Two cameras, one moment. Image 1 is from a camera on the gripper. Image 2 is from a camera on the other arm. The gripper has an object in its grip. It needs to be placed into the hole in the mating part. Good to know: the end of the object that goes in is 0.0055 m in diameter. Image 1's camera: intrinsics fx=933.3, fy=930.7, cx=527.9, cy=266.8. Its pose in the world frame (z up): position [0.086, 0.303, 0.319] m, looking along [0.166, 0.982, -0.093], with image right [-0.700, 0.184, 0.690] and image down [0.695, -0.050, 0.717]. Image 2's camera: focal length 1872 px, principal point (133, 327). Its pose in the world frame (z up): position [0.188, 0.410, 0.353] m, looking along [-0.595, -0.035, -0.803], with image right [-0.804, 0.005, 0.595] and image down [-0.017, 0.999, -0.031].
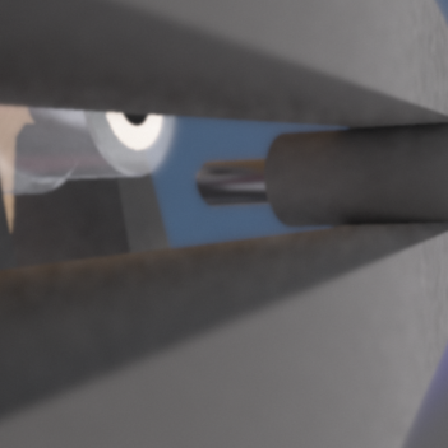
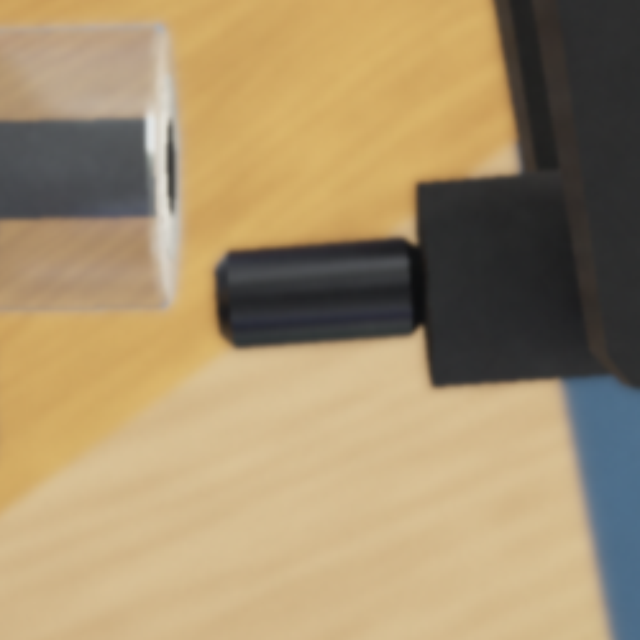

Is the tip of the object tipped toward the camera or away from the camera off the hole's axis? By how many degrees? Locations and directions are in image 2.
1 degree toward

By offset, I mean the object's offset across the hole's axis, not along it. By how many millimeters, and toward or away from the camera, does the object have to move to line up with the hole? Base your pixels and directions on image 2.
9.8 mm away from the camera.

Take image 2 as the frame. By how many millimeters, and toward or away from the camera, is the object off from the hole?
9.8 mm toward the camera.

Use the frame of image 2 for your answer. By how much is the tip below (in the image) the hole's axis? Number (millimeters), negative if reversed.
7.5

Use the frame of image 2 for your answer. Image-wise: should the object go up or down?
Up

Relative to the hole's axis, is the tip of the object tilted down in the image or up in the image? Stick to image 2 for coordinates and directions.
Down
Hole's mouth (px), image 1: (133, 99)
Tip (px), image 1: (205, 184)
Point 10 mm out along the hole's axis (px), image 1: (217, 95)
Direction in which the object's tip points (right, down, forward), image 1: [-0.97, 0.02, 0.25]
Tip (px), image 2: (216, 301)
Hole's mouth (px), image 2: (169, 167)
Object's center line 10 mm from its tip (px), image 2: (404, 286)
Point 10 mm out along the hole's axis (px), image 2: (340, 163)
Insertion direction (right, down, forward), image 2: [-0.99, 0.01, 0.12]
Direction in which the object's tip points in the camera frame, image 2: [-0.99, 0.07, 0.10]
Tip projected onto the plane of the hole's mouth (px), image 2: (153, 301)
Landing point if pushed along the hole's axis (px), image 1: (179, 185)

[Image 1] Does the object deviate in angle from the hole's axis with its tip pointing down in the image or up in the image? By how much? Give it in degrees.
1 degree down

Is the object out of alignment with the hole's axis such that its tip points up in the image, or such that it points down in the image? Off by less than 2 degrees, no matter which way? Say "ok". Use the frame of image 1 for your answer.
ok

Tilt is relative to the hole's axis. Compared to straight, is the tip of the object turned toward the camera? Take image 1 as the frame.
No

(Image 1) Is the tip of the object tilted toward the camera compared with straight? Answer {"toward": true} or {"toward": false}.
{"toward": false}
